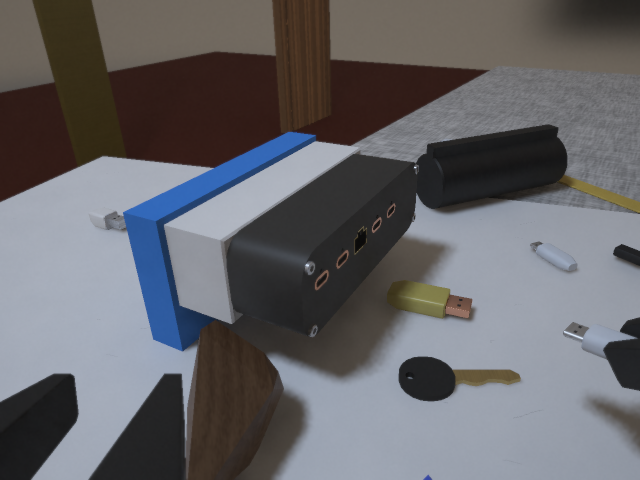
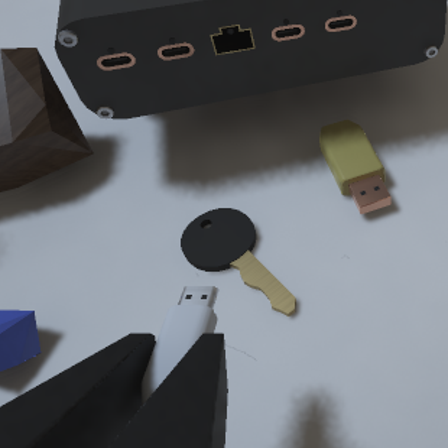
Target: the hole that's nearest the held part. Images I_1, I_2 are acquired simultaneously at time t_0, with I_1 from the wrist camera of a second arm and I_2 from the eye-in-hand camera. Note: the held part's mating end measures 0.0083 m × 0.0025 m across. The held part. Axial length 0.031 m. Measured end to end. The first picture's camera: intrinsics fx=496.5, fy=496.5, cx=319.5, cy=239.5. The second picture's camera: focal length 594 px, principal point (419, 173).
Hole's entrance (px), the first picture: (342, 259)
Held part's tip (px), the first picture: (567, 328)
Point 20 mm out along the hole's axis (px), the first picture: (385, 270)
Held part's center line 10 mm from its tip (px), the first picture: (597, 339)
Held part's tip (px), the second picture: (201, 288)
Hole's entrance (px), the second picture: (176, 51)
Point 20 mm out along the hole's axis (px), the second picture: (179, 89)
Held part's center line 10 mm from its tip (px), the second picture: (189, 324)
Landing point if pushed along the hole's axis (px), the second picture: (178, 63)
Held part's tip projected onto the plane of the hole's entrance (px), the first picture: (342, 269)
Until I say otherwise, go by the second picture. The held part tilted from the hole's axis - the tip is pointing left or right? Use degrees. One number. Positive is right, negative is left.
19.0
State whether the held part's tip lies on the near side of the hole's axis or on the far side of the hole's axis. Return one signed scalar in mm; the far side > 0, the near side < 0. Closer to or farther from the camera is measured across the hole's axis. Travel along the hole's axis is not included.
4.8
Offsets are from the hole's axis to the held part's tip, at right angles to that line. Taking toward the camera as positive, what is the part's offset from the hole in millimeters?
-4.8 mm
